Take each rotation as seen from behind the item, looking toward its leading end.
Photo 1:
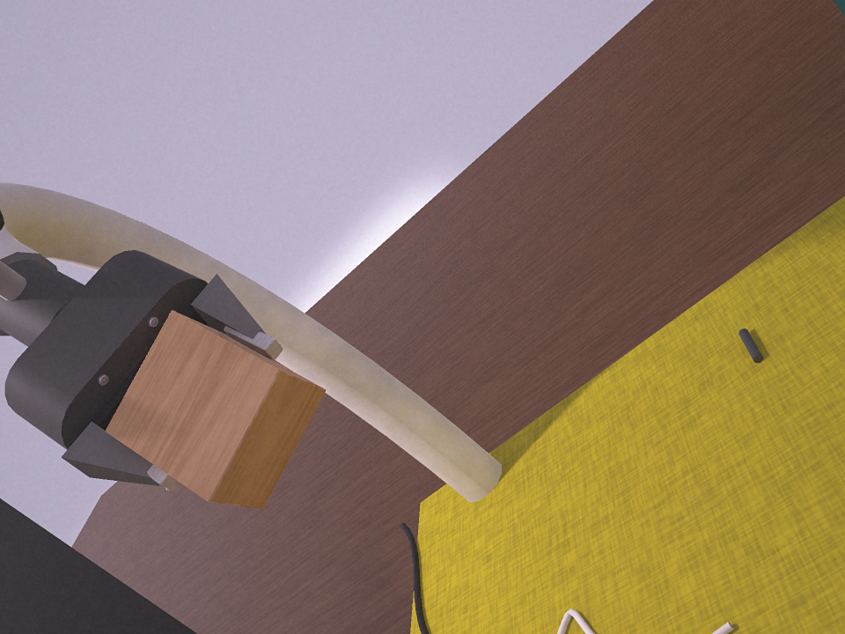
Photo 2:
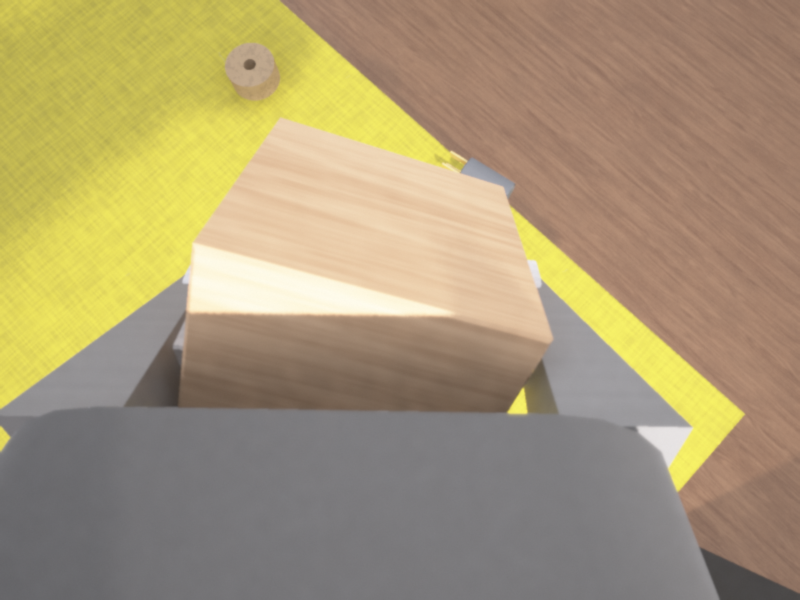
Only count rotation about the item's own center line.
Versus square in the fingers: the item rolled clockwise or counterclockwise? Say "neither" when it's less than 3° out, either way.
clockwise
